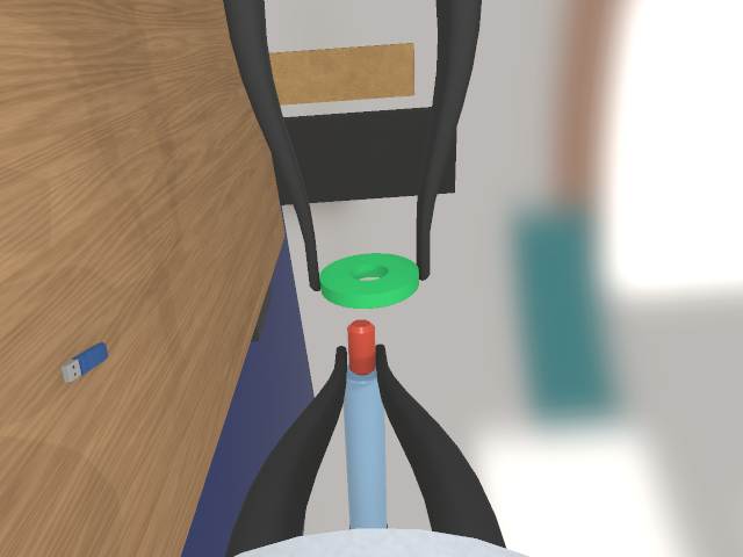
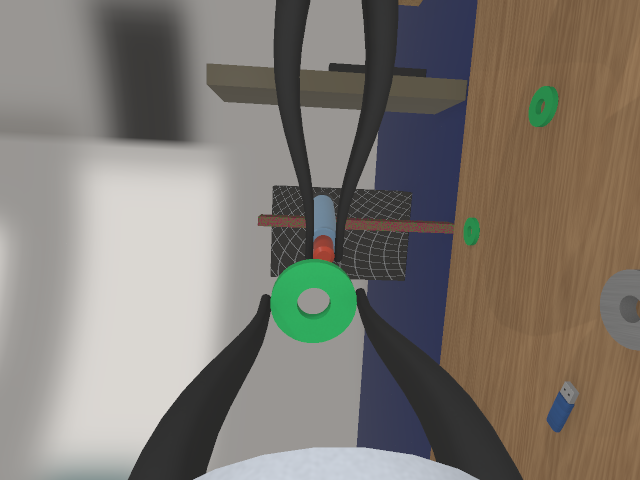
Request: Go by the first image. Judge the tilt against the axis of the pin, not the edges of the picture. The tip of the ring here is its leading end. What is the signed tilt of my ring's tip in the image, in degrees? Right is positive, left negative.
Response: 3°
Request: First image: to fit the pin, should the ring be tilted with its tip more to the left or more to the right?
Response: left
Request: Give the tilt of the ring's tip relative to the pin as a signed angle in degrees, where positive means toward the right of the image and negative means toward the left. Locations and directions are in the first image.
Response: +3°
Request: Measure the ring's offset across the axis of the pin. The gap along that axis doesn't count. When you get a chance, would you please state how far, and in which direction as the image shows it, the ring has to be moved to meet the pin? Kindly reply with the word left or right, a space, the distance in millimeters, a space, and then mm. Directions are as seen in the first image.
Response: left 4 mm
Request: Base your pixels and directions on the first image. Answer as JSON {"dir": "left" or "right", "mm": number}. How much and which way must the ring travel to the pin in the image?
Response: {"dir": "left", "mm": 4}
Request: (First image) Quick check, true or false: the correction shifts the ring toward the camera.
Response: True
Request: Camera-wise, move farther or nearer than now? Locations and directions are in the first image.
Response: Nearer
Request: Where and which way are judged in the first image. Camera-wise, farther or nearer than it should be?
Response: Farther
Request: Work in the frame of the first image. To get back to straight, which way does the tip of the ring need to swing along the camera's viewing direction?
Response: Toward the camera
